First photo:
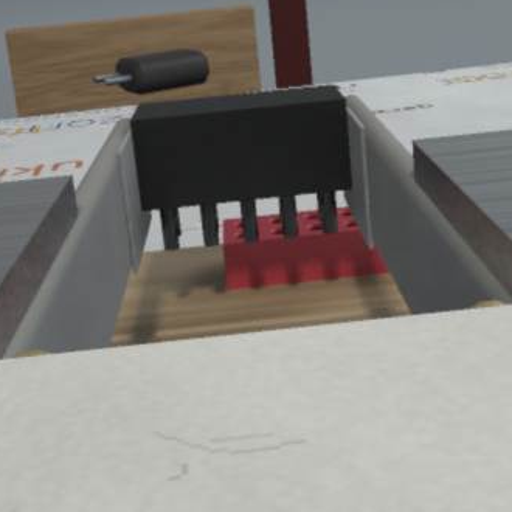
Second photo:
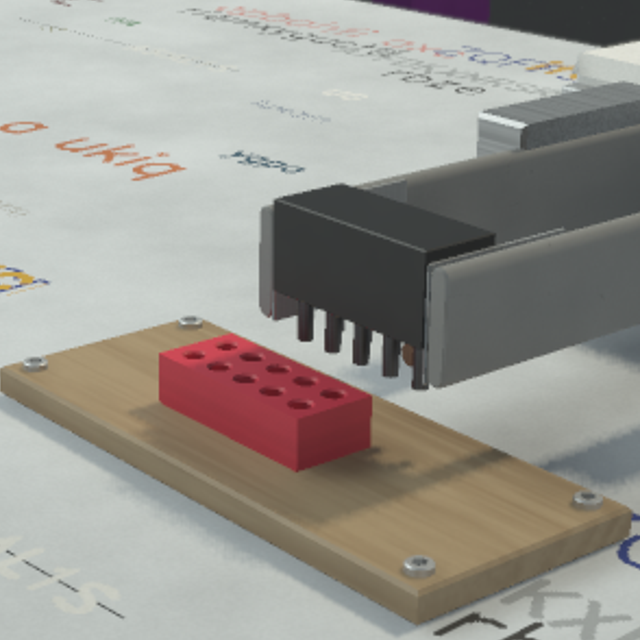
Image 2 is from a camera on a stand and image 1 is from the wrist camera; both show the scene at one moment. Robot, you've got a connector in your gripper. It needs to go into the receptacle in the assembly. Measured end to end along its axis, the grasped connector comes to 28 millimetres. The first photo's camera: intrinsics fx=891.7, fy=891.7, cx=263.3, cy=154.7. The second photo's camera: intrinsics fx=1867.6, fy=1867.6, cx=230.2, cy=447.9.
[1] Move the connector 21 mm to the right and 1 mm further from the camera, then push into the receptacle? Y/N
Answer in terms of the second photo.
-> No. That move goes the wrong way. Shift the connector 21 mm to the left and 1 mm further from the camera. Then slide it straight in.
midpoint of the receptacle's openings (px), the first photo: [315, 221]
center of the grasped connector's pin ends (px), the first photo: [250, 233]
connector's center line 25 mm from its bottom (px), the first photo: [238, 114]
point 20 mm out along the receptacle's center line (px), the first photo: [308, 134]
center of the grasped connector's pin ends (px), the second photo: [376, 357]
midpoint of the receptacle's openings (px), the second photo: [262, 373]
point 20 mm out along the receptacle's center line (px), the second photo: [262, 272]
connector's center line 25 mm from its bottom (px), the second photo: [381, 229]
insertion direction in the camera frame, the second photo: [0.00, 0.91, 0.40]
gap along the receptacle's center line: 4 mm
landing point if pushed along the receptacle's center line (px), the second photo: [376, 377]
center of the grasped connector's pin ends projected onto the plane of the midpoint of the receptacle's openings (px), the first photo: [252, 251]
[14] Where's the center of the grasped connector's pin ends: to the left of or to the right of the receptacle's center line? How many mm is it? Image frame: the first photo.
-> left, 14 mm
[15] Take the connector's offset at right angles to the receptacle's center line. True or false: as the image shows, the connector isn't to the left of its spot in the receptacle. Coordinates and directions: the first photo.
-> False
